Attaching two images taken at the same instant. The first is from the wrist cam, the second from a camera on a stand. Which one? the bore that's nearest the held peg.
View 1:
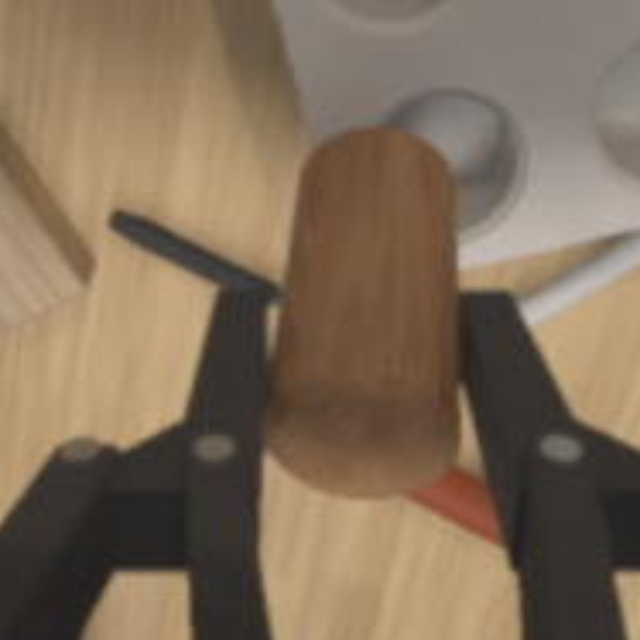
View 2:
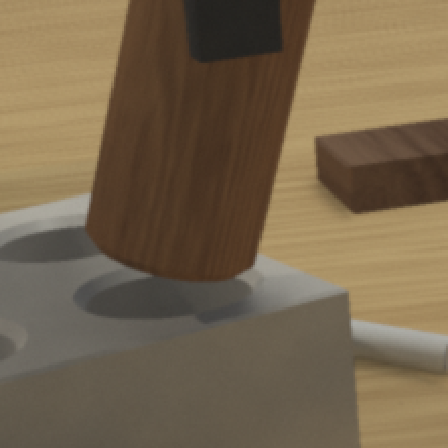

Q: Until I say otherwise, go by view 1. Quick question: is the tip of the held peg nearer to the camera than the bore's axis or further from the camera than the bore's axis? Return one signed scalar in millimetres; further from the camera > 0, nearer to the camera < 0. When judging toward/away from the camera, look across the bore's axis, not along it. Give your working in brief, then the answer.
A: View 1: leading end at [377, 183], bore at [442, 171]
View 2: leading end at [168, 253], bore at [167, 287]
Let g be the gap along the axis, d the offset away from view 1's camera, and s the offset to the right in view 1
s ≈ -12.1 mm
In view 1 it looks -1.8 mm out along the axis: 0.4 g + 0.92 d + 0.07 s = -1.8
In view 2 it looks 5.4 mm out along the axis: 0.95 g + 0.13 d + 0.27 s = 5.4
Solving: g = 9.9 mm, d = -5.3 mm
So: -5.3

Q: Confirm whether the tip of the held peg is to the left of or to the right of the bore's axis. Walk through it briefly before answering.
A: Leading end at [377, 183], bore at [442, 171]
Gap along the axis ≈ 9.7 mm
Pushed straight in, it lands at [373, 163]
Its miss has a component of 64.6 px to the left
Scale that way ≈ 5.35 px/mm
Offset = 64.6 / 5.35 = 12.1 mm
So: Left

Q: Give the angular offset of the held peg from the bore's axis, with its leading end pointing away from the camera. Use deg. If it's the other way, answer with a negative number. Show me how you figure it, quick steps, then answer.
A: Leading end at [377, 183]
50 mm back along its center line: [362, 400]
If it were straight, that would be at [403, 324]
The difference has a component of 74.1 px further from the camera
At about 6.03 px/mm, that's 74.1 / 6.03 = 12.3 mm
Its rear end leans asin(12.3 / 50) = 14° that way, so its leading end points nearer to the camera
So: -14

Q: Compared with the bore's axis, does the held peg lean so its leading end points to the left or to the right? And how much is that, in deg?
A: Right, 10°
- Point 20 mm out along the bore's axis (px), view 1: [457, 215]
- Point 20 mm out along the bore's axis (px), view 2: [155, 173]
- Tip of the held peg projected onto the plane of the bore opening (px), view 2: [174, 310]

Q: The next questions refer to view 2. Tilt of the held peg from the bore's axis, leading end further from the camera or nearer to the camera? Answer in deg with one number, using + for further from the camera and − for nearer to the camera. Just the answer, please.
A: 3
